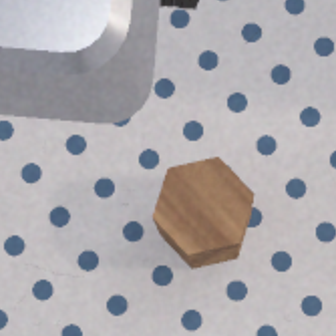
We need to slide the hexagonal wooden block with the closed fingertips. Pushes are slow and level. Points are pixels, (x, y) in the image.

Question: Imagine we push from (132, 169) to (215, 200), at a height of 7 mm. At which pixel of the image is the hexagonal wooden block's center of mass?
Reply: (204, 215)

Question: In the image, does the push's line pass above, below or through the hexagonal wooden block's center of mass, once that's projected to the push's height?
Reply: Above it

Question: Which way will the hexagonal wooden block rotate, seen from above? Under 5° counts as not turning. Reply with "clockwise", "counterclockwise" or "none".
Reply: clockwise
